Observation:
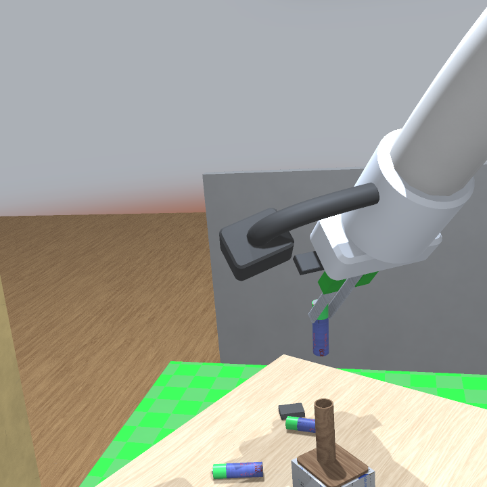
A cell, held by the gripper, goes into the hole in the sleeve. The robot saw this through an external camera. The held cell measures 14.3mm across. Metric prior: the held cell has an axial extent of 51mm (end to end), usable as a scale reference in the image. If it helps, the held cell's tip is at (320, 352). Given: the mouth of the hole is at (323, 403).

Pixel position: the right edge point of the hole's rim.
(332, 403)
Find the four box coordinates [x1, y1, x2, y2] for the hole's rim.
[315, 399, 332, 407]
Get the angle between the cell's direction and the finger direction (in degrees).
39
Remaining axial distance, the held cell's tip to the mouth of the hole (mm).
51.1 mm
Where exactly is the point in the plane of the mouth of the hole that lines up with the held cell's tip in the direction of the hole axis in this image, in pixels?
(323, 403)
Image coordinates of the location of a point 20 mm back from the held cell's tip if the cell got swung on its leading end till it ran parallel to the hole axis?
(319, 332)
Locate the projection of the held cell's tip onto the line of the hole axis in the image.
(321, 352)
